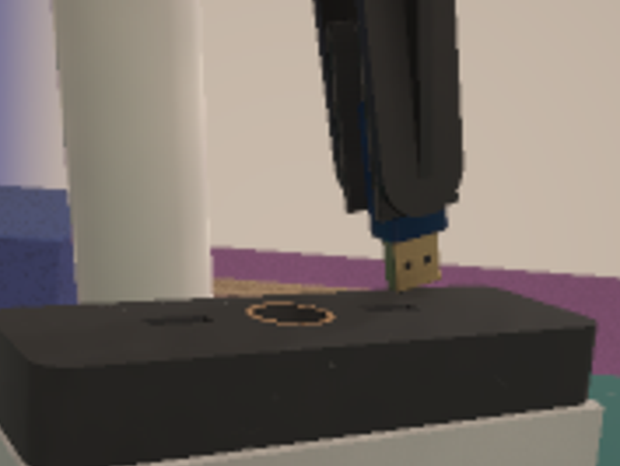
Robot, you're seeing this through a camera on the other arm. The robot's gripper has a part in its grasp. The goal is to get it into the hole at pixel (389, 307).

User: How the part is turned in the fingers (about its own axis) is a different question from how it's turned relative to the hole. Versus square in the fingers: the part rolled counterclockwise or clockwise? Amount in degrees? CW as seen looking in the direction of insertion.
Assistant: Hard to tell from this view: somewhere between 15 degrees clockwise and 16 degrees counterclockwise. A closer look or another angle would help.

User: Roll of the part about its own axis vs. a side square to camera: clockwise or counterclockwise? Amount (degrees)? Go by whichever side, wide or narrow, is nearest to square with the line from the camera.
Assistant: Hard to tell from this view: somewhere between 14 degrees counterclockwise and 45 degrees counterclockwise. I'd look again from closer, or from another side.

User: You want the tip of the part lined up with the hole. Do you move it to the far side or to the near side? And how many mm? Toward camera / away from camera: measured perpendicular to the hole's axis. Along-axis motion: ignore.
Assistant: Hard to tell from this view: somewhere between 26.0 mm to the near side and 12.0 mm to the near side. I'd look again from closer, or from another side.

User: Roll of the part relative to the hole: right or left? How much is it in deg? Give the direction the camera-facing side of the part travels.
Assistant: Can't tell exactly from this view: probably between 27 degrees left and 4 degrees right. A closer look or another angle would help.

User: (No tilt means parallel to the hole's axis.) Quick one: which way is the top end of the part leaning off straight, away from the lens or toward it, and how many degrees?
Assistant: Toward the lens, 8°

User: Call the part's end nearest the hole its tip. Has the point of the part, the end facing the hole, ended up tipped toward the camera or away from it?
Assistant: Away from it

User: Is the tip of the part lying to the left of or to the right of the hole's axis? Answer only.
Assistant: Right

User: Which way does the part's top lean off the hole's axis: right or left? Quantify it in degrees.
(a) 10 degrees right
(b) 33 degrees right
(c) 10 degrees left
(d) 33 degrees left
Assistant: c

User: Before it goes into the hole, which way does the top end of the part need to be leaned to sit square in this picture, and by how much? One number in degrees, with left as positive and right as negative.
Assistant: -10°
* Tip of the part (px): (414, 284)
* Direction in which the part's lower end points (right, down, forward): [0.12, 0.95, 0.29]
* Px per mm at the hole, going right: 4.9
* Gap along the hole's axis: 1.4 mm
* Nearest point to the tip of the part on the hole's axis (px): (390, 301)
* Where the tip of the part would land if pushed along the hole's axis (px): (413, 290)
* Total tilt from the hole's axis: 13 degrees
